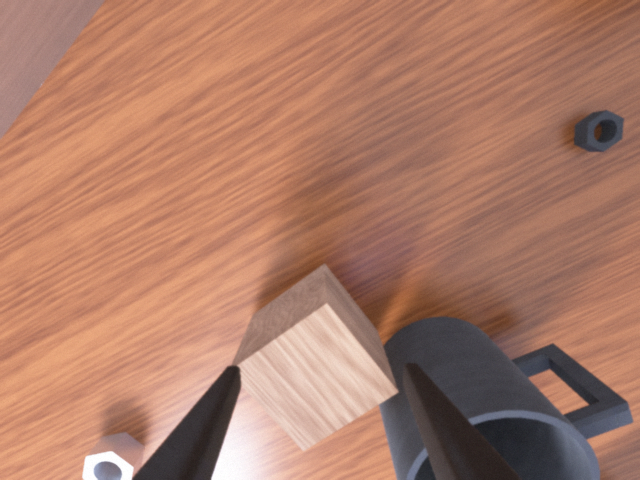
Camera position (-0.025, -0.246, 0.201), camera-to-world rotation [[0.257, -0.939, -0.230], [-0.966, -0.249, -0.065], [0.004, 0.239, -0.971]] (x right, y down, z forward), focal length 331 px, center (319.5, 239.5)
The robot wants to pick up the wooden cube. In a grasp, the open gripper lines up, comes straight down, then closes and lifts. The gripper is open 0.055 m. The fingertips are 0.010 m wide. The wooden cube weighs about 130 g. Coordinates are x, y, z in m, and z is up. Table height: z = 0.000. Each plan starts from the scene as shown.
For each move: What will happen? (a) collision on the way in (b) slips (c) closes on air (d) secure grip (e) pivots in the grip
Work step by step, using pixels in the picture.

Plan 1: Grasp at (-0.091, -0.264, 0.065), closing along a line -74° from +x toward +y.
Open fingertips: (257, 317) and (380, 315)
Their height above the table: 0.065 m
Way in: clear.
Between the pads: nothing. They close 0.006 m short of it.
Answer: c

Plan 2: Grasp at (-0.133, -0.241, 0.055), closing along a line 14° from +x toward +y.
Open fingertips: (256, 416) and (252, 320)
Their height above the table: 0.055 m
Way in: clear.
The fingers overlap it by 0.005 m from their tips.
They meet a corner or a slope.
That's too steep for friction to hold.
Answer: b
